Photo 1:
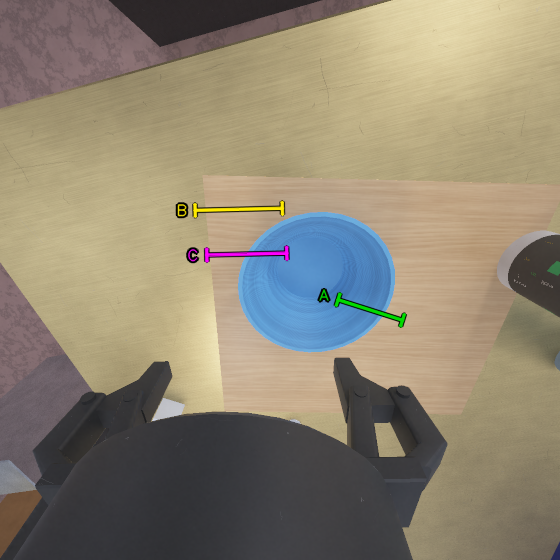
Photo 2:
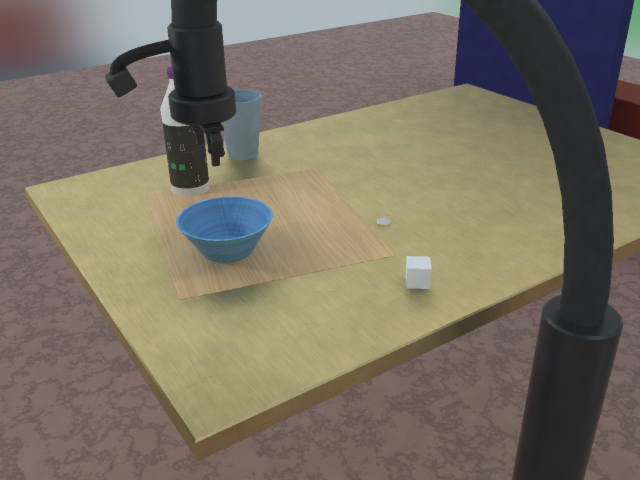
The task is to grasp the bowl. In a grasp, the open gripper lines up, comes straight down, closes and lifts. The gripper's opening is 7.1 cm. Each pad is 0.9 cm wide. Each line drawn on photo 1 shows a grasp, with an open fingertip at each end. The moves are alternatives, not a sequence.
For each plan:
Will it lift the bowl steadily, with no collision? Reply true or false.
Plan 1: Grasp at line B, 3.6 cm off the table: false
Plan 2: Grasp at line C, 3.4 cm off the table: false
